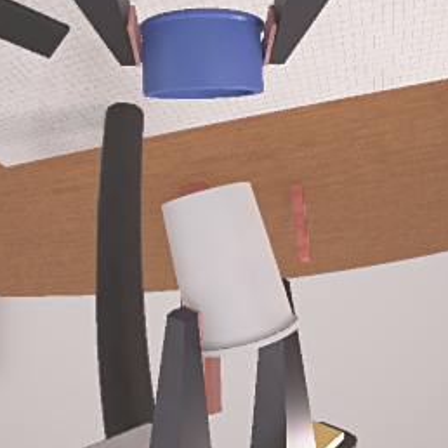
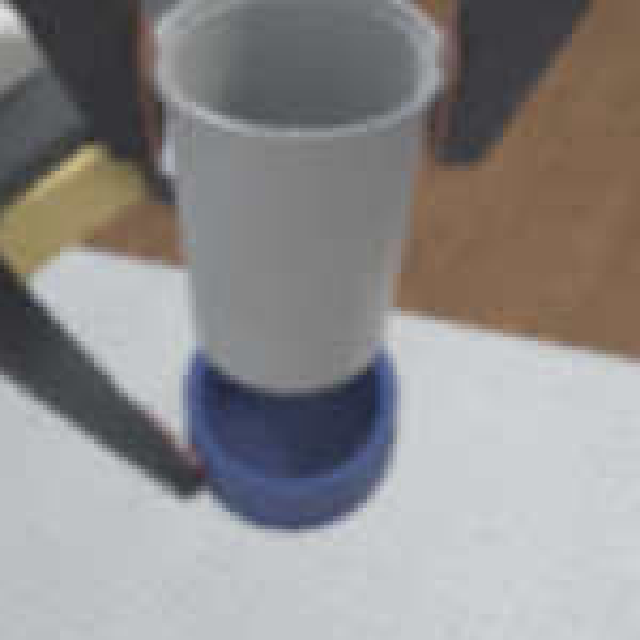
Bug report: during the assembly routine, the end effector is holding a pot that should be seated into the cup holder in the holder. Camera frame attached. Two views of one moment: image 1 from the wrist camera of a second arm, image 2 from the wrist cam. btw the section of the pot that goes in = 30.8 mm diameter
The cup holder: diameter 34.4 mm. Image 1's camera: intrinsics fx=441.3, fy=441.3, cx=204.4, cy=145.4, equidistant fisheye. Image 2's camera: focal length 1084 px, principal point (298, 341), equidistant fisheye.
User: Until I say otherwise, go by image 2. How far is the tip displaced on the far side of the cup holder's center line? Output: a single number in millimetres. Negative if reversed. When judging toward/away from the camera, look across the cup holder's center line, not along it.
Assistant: 0.0
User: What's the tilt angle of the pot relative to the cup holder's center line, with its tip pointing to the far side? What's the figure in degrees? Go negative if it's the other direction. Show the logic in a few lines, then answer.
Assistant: Tip at (290, 317)
50 mm back along its center line: (297, 47)
If it were straight, that would be at (290, 142)
The difference has a component of 107.9 px to the far side
At about 6.57 px/mm, that's 107.9 / 6.57 = 16.4 mm
Its rear end leans asin(16.4 / 50) = 19° that way, so its tip points to the near side
Answer: -19
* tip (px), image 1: (206, 195)
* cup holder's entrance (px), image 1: (203, 94)
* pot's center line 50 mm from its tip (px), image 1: (244, 336)
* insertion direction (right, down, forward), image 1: [-0.03, -1.00, -0.03]
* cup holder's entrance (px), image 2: (291, 391)
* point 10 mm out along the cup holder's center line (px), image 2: (291, 372)
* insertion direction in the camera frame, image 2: [-0.01, 0.39, 0.92]
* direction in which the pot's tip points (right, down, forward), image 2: [-0.02, 0.67, 0.74]
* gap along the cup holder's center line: 34.0 mm
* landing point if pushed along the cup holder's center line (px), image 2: (289, 391)
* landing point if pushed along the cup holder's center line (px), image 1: (203, 94)
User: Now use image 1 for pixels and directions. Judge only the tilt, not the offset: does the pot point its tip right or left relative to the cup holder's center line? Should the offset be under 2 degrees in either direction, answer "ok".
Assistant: left
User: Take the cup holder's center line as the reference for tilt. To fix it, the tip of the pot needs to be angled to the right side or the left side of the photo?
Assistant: It needs to be angled to the right side.
